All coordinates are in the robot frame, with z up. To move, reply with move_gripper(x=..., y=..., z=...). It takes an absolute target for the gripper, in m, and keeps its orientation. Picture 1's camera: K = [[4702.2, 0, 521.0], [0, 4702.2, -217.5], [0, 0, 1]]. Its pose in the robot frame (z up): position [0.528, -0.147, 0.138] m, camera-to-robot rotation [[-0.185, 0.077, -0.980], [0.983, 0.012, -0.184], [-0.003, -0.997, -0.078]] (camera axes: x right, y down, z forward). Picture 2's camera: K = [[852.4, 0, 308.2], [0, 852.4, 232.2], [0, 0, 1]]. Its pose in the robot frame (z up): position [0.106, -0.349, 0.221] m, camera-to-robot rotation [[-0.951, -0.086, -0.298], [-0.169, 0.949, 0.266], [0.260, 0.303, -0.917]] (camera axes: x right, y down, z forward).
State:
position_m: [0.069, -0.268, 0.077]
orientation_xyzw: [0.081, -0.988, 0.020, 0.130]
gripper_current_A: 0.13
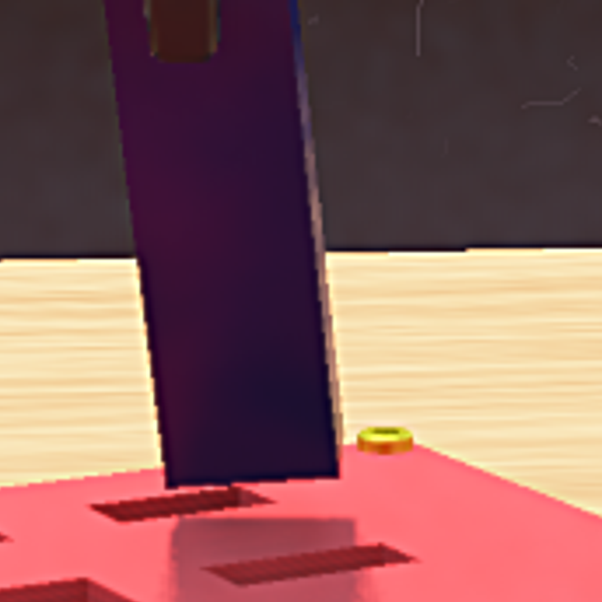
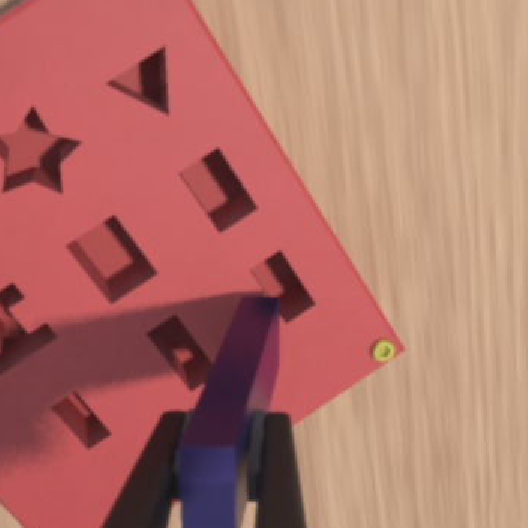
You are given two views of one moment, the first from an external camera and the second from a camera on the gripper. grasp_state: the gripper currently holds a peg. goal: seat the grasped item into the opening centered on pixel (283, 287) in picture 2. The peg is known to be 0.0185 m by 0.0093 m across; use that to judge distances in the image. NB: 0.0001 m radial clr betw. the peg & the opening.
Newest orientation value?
[0.081, -0.988, 0.020, 0.130]

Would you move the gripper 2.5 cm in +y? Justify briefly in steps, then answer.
Now at [0.069, -0.268, 0.077]
Move by [0.000, 0.025, 0.000]
x: 0.069 + 0.000 = 0.069
y: -0.268 + 0.025 = -0.243
z: 0.077 + 0.000 = 0.077
=> move_gripper(x=0.069, y=-0.243, z=0.077)
